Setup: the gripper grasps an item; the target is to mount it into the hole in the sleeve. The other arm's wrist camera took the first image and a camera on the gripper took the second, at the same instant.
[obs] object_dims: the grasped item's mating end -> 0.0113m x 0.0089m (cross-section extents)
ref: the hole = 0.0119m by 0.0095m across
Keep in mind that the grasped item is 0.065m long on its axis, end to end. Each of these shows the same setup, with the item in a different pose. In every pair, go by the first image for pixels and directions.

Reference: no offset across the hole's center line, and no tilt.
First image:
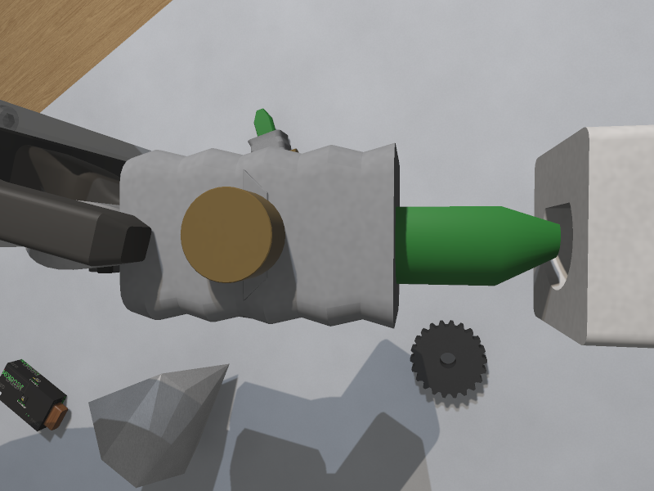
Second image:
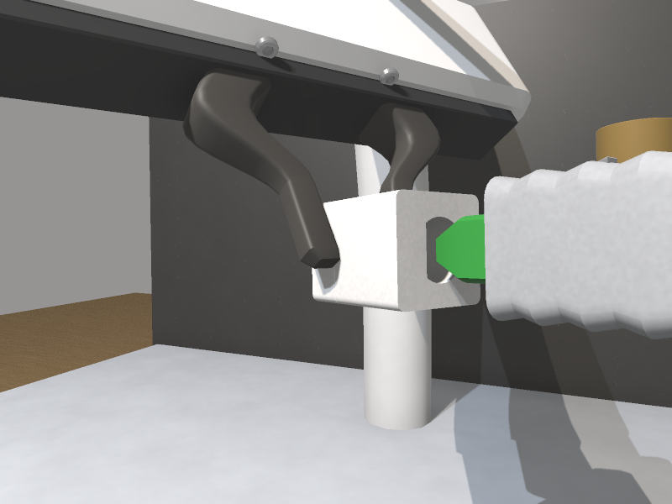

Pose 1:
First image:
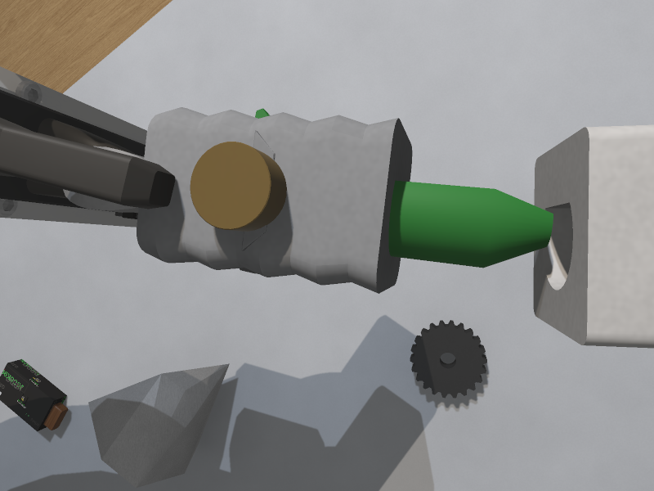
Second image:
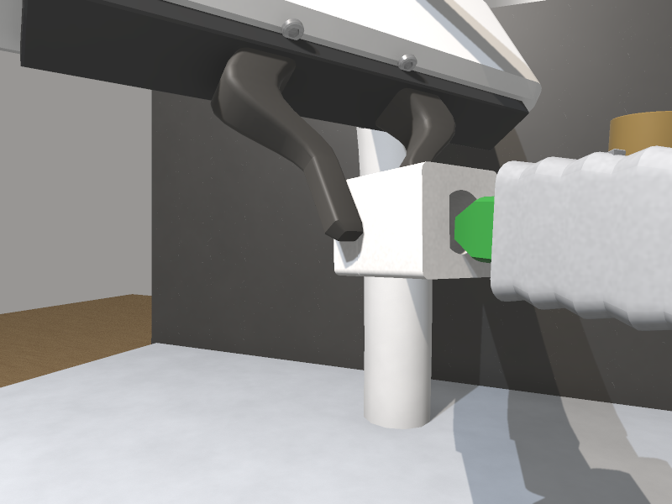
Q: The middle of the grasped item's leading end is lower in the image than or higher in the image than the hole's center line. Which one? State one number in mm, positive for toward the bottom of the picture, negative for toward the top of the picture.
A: -1.2
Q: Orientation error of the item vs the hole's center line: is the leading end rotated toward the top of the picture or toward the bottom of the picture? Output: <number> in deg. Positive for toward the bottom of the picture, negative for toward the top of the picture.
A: 6
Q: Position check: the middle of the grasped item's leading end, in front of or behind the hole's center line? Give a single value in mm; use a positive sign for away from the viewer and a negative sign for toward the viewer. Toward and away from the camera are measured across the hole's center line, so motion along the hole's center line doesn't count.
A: 1.2
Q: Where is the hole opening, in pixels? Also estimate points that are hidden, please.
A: (556, 237)
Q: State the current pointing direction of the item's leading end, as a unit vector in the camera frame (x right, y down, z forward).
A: [0.96, 0.12, -0.26]
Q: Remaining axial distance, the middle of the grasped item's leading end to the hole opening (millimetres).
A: 0.5 mm
